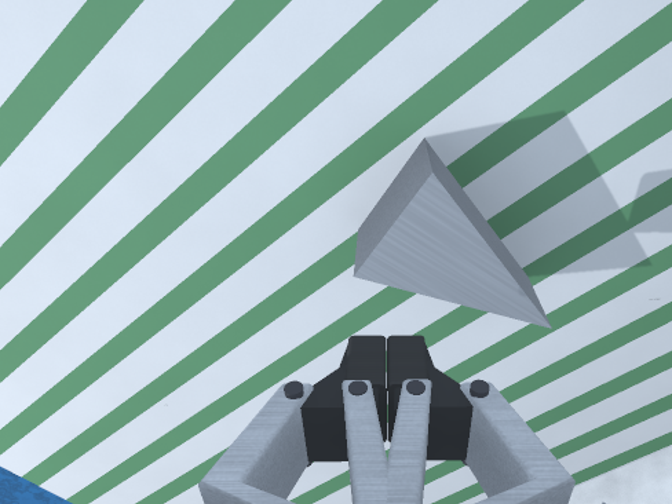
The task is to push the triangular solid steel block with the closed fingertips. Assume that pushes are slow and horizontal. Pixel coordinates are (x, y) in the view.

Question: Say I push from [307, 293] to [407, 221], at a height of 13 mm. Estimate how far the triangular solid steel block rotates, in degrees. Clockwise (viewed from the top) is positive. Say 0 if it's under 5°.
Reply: 45
